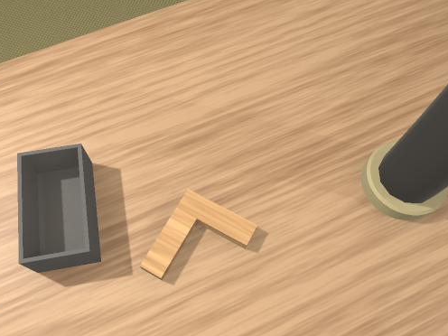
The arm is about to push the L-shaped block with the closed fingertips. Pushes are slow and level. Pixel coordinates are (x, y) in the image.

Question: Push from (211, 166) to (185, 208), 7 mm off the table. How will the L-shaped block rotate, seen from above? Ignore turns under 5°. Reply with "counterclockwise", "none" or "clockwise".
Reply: counterclockwise
